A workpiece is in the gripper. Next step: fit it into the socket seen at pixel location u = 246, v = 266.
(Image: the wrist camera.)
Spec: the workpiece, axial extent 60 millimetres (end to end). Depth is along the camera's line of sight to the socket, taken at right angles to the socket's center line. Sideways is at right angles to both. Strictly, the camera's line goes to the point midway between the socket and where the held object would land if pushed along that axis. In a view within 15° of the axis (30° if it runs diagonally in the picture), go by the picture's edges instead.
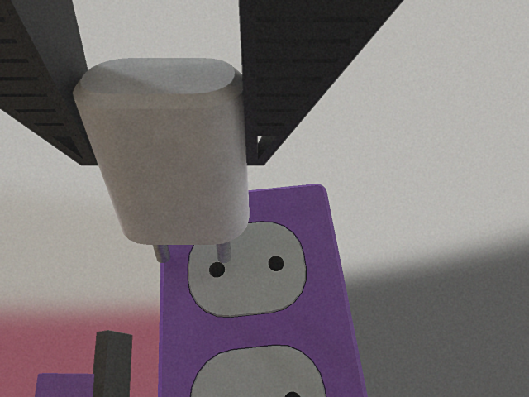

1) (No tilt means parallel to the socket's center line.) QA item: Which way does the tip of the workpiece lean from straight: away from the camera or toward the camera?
The tip leans 19° toward the camera.
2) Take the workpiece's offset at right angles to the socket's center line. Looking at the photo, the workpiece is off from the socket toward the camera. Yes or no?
No
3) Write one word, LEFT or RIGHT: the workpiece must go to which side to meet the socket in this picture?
RIGHT
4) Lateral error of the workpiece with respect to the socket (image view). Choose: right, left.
Left
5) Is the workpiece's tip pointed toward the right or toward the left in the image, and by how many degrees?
Toward the left, 10°
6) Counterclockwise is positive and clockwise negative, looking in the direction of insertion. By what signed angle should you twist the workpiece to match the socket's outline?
+6°
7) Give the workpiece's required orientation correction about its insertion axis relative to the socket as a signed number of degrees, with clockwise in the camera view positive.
-6°
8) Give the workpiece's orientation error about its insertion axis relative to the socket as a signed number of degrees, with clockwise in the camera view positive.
6°
